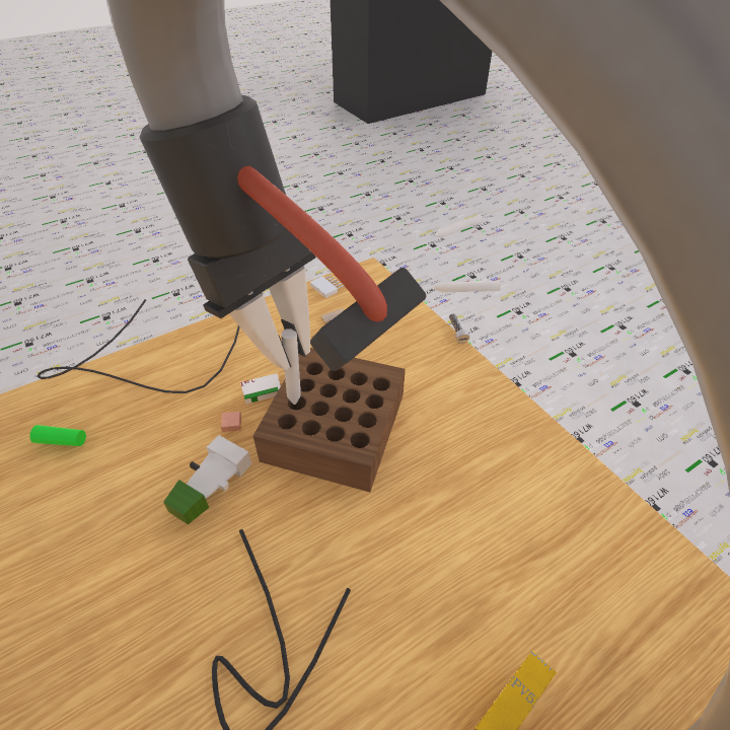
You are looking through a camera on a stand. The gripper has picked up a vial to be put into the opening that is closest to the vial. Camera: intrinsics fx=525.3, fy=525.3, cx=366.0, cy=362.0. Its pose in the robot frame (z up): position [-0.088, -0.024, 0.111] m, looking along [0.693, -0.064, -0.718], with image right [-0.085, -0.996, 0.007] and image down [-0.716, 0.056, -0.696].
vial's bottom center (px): [294, 403]
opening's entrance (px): [296, 402]
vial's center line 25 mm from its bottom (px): [292, 383]
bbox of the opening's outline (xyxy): [287, 395, 305, 409]
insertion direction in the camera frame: [-0.01, 0.70, 0.72]
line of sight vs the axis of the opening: 40°
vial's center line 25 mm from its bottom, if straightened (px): [291, 384]
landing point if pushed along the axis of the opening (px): [294, 403]
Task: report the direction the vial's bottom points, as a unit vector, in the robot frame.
[-0.04, 0.04, -1.00]
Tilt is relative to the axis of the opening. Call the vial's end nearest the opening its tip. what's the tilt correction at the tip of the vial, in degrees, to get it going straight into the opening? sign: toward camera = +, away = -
-2°
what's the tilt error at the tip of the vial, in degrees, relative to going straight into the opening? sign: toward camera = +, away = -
+2°
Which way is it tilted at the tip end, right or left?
left
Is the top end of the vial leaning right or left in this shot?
Right.
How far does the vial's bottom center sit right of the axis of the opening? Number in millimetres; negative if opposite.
-2.1
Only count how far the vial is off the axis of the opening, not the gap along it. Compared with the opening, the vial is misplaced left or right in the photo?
Left
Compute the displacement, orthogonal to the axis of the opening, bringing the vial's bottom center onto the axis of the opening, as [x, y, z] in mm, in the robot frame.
[1.3, -1.9, 0.0]
